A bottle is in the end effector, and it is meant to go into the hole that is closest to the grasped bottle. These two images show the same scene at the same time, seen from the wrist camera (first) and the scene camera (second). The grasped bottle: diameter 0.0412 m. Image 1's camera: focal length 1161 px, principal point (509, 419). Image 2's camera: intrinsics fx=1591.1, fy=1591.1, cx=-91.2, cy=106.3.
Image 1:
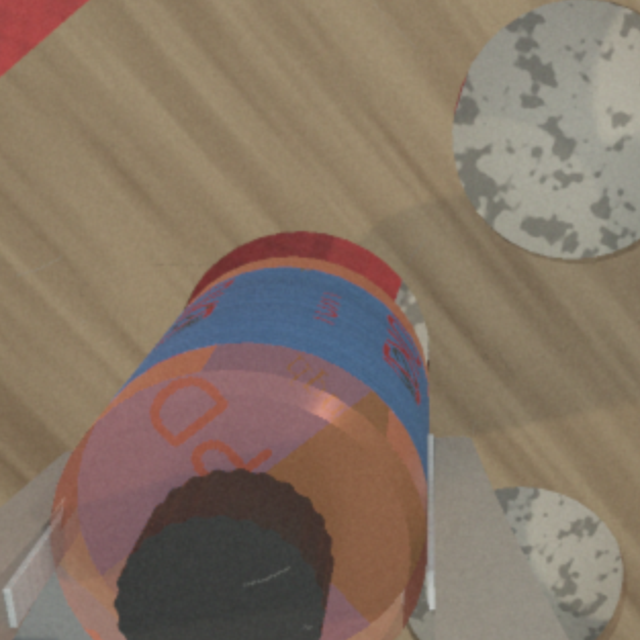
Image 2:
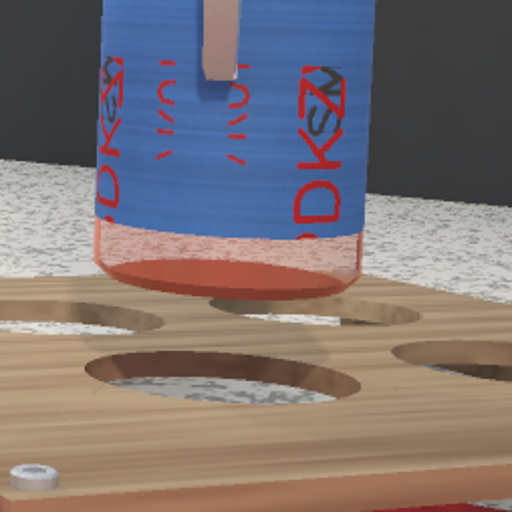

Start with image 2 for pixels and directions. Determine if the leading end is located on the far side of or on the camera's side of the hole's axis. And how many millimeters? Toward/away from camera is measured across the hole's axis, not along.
0.0 mm

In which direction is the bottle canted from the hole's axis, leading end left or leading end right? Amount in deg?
0°

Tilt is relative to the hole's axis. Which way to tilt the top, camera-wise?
Away from the camera.

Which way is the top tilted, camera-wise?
Toward the camera.
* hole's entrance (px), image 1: (304, 355)
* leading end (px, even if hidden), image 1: (298, 382)
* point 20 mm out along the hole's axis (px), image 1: (296, 390)
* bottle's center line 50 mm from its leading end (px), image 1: (254, 512)
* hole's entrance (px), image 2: (220, 375)
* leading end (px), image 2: (224, 278)
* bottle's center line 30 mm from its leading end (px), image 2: (233, 87)
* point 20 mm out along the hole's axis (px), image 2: (225, 248)
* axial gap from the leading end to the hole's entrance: 15.3 mm
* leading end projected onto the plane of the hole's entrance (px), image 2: (221, 375)
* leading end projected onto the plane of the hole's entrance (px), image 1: (304, 356)

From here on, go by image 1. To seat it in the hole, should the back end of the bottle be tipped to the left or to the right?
right

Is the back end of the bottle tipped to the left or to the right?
left
